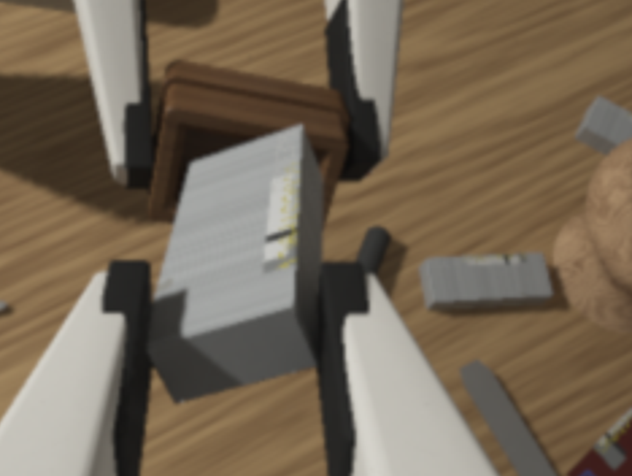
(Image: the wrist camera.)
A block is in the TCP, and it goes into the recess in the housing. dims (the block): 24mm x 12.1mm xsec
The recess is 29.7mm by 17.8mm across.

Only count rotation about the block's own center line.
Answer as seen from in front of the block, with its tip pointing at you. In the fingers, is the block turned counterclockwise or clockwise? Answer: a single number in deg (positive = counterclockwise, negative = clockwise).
-22
